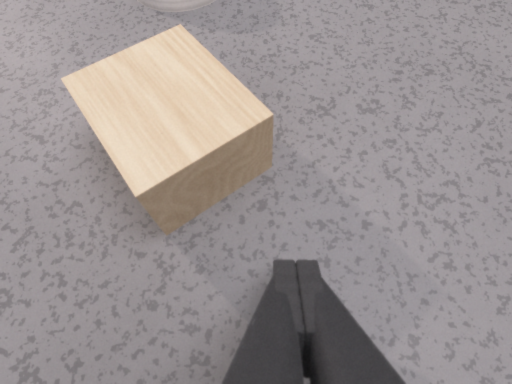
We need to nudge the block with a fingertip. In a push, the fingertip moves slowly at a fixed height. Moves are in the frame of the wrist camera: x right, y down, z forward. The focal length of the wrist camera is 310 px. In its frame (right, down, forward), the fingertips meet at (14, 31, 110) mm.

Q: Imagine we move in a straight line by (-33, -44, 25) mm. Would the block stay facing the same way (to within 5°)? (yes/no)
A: yes

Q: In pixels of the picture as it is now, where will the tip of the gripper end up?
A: (211, 163)

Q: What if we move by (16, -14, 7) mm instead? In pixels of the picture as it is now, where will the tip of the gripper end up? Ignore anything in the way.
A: (335, 237)

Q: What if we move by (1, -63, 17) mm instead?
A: (292, 113)
